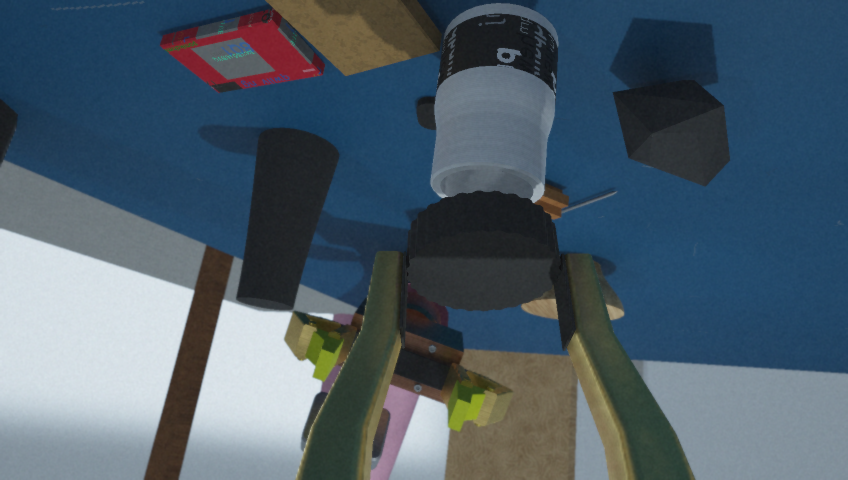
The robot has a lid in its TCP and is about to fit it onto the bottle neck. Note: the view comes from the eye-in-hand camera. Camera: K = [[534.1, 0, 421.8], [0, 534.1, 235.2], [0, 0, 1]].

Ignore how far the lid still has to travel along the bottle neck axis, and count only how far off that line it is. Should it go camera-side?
No.
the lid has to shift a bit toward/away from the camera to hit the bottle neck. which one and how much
away, 8.2 mm
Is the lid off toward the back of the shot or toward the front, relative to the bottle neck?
Toward the front
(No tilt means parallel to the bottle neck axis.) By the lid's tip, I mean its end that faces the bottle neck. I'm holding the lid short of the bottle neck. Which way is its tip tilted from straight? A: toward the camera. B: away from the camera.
B
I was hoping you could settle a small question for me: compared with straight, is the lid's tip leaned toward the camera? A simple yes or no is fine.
No
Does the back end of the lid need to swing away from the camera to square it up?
Yes
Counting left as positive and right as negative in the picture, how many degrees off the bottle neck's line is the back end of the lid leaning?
-7°
